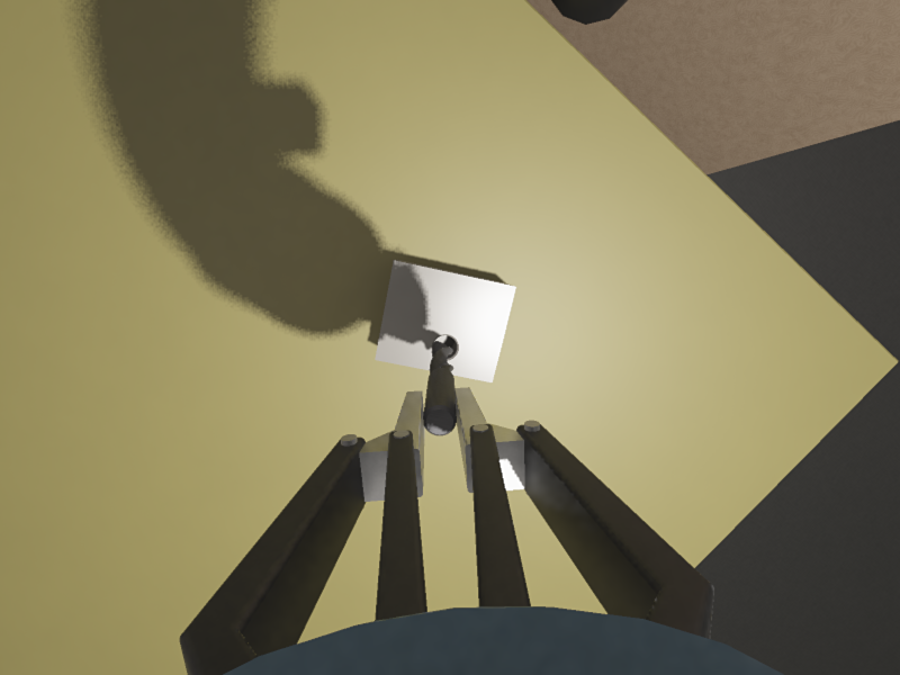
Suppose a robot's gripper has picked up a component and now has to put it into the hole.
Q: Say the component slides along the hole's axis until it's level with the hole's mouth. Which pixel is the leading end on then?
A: (442, 345)
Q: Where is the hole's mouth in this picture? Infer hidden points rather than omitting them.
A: (445, 347)
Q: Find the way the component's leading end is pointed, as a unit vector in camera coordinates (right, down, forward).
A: [-0.01, -0.25, 0.97]
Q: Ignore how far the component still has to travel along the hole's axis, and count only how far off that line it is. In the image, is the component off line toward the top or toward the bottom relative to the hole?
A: Toward the top
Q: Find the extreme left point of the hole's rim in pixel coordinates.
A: (433, 347)
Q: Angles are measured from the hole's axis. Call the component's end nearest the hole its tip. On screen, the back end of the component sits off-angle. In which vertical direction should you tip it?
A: Up
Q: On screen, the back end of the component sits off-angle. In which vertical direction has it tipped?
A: Down
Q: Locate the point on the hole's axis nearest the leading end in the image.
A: (445, 350)
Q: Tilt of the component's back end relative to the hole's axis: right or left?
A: left
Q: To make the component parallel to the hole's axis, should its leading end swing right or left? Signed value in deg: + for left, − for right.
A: +2
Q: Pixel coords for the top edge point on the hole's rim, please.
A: (445, 335)
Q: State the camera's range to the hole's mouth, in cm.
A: 25.6 cm
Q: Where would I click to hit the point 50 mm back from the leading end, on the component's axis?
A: (441, 375)
